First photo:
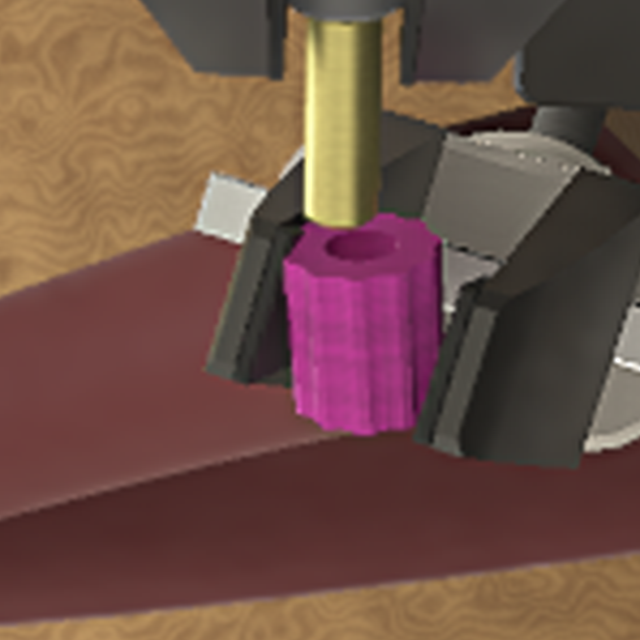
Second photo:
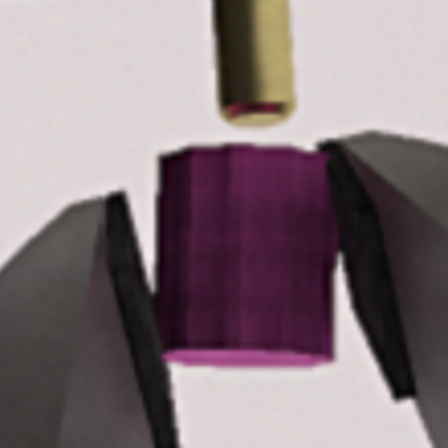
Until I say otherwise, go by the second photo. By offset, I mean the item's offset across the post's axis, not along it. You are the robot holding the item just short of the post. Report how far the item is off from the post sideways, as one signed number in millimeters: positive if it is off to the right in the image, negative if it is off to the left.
-1 mm
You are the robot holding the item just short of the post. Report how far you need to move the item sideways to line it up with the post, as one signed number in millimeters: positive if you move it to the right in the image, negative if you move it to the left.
+1 mm
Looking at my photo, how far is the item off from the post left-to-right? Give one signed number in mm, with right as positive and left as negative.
-1 mm
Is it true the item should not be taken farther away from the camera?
No
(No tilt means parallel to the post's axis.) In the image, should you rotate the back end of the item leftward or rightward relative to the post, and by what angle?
Rightward, 5°
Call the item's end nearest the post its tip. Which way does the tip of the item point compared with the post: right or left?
Right
